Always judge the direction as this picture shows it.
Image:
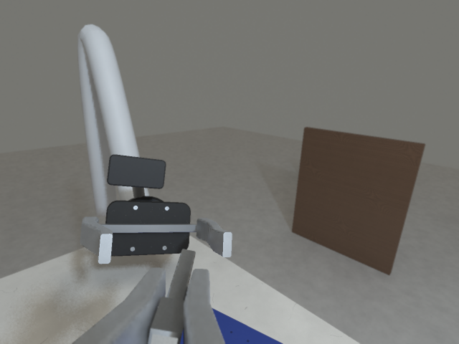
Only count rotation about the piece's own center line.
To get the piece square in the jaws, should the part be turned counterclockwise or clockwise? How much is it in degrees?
10 degrees counterclockwise
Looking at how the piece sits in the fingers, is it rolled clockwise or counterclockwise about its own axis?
clockwise
